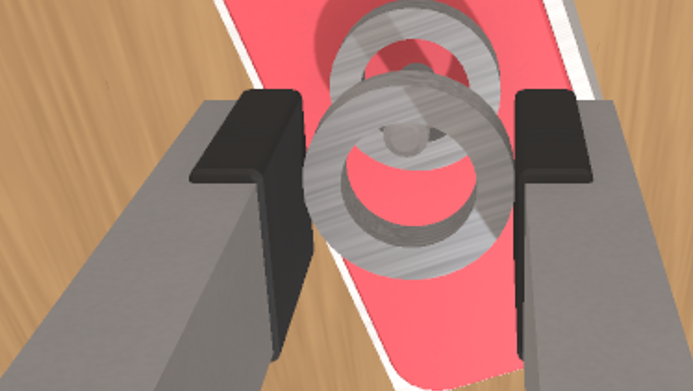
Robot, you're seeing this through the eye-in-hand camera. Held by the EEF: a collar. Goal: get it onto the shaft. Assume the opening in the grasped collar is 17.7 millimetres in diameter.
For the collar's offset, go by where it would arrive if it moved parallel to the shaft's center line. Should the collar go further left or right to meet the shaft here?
left
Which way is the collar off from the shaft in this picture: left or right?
right
